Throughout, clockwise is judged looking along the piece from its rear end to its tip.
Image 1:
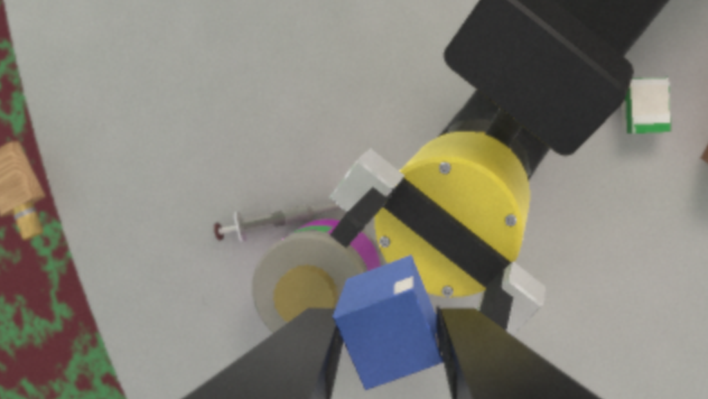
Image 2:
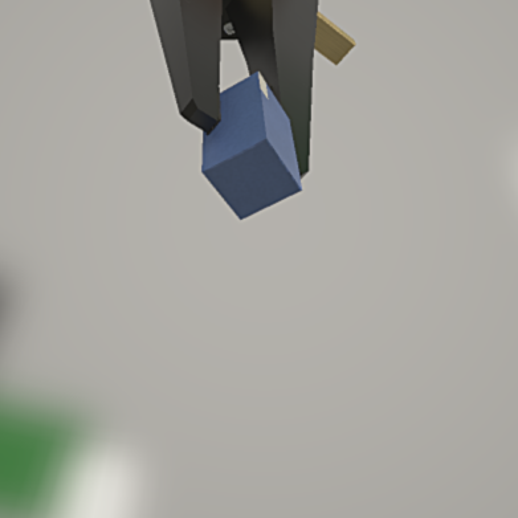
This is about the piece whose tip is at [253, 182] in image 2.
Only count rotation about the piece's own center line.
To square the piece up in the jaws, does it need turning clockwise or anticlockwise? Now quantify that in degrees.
clockwise, 22°
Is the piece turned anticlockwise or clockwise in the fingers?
anticlockwise
